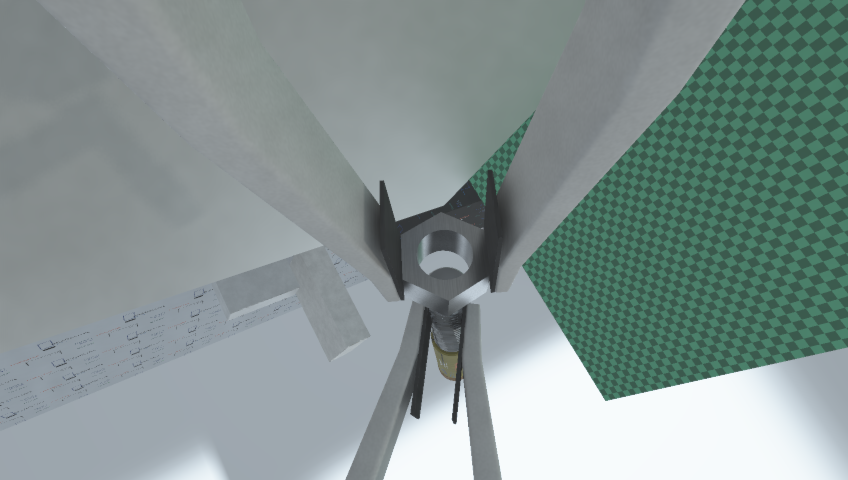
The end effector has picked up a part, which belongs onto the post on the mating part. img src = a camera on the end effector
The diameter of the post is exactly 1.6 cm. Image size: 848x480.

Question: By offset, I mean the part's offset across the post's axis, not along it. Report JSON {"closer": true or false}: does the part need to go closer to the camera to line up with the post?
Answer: {"closer": true}
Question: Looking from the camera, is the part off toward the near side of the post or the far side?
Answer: Far side
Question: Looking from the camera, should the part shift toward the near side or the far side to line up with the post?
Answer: Near side
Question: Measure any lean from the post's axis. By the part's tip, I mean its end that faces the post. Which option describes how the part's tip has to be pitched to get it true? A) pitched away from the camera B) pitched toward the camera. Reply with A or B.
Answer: A
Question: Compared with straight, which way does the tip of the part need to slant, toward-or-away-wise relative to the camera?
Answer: Away from the camera
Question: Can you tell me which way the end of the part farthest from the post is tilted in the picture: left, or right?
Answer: Right
